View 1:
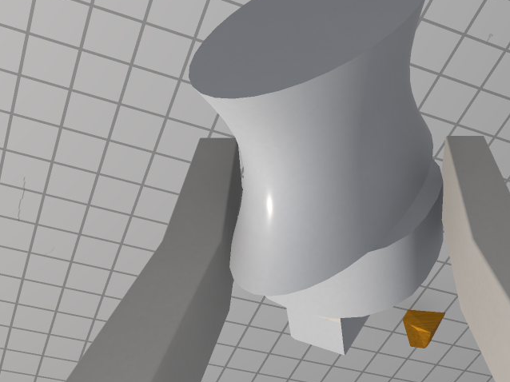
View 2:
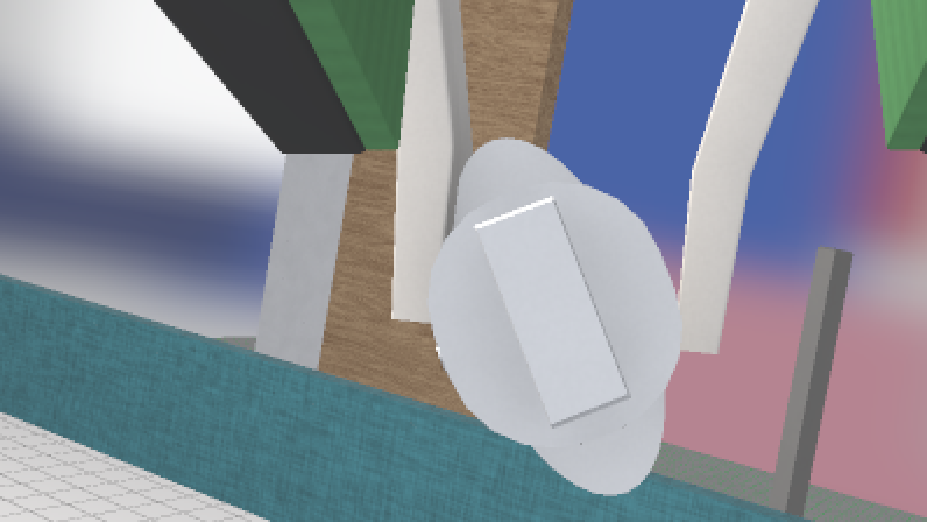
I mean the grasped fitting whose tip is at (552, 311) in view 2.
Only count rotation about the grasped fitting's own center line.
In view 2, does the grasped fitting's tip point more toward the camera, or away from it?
Toward
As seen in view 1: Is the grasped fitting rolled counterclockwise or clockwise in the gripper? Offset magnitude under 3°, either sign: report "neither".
Clockwise
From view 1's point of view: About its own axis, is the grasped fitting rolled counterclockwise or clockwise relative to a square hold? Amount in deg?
Clockwise, 27°
